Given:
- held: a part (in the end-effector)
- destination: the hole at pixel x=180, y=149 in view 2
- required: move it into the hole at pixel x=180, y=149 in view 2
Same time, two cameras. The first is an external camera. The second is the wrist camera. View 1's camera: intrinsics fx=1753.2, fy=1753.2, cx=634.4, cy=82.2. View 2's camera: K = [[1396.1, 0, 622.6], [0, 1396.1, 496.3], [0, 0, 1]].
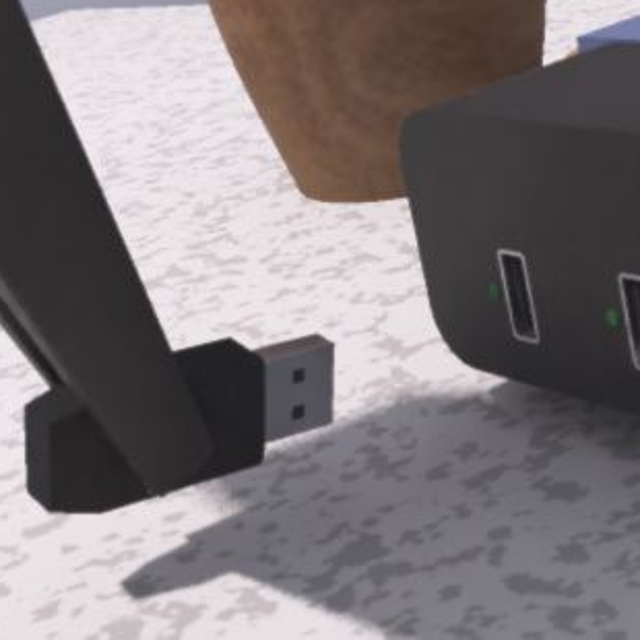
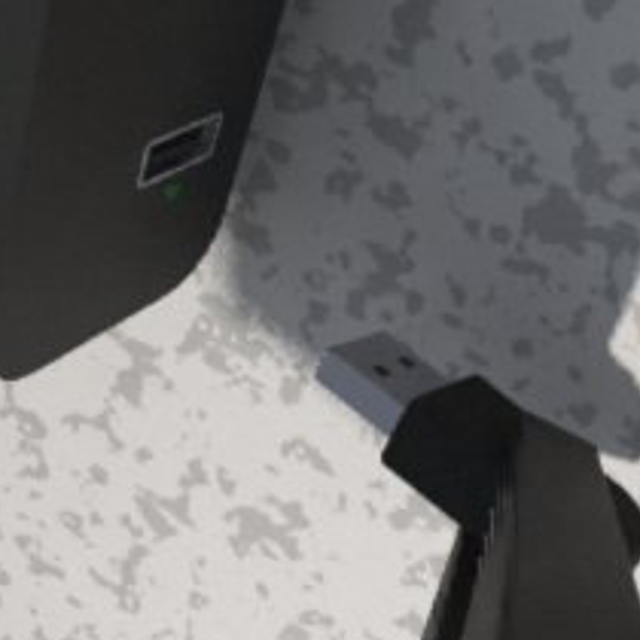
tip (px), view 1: (326, 377)
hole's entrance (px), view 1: (518, 296)
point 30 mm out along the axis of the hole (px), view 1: (339, 378)
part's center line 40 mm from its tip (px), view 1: (43, 456)
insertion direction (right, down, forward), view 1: [0.72, -0.27, 0.64]
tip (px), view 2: (349, 352)
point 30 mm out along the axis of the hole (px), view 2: (416, 297)
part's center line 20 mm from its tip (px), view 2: (481, 457)
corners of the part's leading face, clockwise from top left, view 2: (326, 346), (385, 328), (369, 359), (310, 378)
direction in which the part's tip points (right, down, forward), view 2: [-0.78, -0.61, 0.16]
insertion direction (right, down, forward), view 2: [-0.84, -0.53, 0.05]
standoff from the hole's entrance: 23.4 mm
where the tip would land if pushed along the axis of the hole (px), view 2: (181, 246)
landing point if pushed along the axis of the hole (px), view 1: (460, 316)
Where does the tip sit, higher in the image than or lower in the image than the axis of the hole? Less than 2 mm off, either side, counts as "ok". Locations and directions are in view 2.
lower
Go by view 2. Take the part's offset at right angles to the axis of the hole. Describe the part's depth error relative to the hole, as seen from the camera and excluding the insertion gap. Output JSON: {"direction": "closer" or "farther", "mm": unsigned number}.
{"direction": "farther", "mm": 13.3}
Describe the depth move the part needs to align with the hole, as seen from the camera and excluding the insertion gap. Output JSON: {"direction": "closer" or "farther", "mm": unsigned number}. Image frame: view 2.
{"direction": "closer", "mm": 13.3}
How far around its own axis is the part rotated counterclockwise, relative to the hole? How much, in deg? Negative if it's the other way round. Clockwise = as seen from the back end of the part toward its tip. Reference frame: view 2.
-10
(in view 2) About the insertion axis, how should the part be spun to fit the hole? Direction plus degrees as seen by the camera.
CCW 10°
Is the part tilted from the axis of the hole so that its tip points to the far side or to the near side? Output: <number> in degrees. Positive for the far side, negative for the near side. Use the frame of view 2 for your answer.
+6
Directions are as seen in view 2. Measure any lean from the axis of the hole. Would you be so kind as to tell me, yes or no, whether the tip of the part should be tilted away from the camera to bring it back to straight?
No
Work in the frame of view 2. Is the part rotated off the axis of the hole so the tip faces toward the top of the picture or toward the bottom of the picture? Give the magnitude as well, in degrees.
up, 5°
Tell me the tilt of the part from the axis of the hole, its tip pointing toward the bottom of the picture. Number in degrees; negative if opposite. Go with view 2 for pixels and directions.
-5
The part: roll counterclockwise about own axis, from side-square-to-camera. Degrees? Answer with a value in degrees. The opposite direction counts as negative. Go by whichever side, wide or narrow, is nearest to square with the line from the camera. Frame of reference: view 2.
+29
